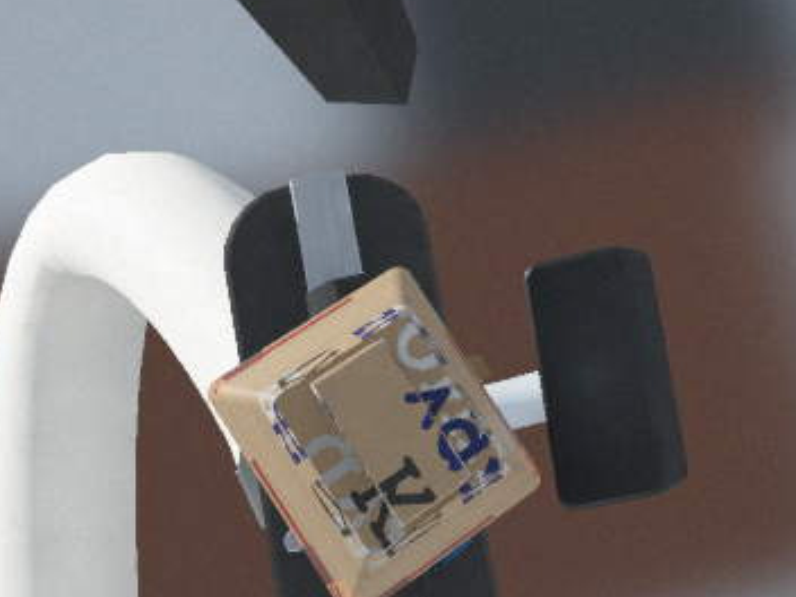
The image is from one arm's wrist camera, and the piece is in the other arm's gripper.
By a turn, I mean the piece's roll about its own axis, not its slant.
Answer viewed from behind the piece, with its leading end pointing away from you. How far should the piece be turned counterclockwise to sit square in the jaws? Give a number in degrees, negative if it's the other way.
22
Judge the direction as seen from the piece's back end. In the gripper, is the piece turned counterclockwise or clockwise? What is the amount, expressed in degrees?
clockwise, 22°
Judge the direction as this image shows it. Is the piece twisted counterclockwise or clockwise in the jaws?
counterclockwise
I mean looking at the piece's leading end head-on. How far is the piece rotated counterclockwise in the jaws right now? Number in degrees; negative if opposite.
22
